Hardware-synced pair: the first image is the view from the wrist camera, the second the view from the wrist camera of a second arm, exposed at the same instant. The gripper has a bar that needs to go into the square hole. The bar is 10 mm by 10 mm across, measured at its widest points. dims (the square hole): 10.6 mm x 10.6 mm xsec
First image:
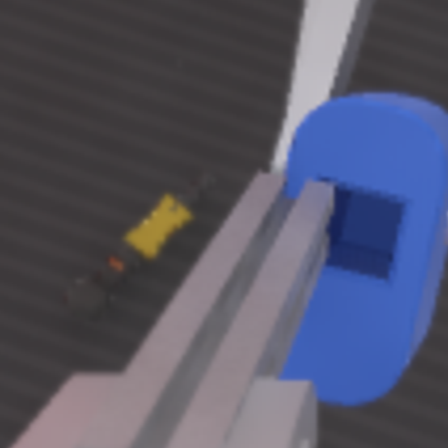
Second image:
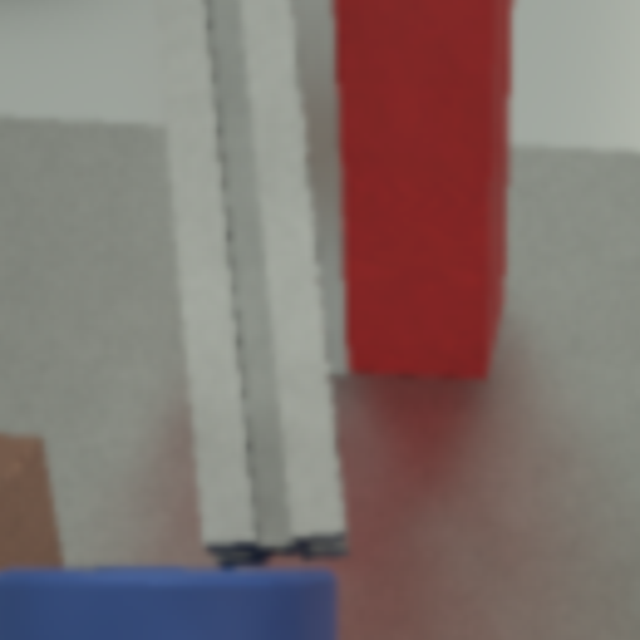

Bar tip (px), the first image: (293, 214)
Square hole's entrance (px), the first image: (356, 234)
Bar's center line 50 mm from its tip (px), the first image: (203, 389)
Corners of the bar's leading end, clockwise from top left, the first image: (258, 171), (336, 184), (326, 256), (251, 244)
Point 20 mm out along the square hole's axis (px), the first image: (322, 259)
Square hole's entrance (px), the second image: (170, 570)
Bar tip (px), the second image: (280, 551)
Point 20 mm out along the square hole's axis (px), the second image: (170, 304)
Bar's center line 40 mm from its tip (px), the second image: (232, 55)
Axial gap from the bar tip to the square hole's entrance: 1.5 mm
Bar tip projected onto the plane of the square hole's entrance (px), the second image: (280, 571)
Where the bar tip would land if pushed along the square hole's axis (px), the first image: (296, 213)
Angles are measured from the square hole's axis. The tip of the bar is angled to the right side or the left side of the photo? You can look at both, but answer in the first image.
It is angled to the left side.
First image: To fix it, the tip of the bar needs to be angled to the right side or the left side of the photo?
It needs to be angled to the right side.
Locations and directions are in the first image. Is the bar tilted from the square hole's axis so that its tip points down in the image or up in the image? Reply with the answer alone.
Up
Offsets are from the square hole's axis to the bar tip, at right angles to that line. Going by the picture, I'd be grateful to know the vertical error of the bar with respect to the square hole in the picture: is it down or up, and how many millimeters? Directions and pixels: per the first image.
Up, 2.7 mm
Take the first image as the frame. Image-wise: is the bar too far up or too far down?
Too far up
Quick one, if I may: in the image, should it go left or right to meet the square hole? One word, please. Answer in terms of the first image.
right
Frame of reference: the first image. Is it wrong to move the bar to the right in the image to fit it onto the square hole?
No
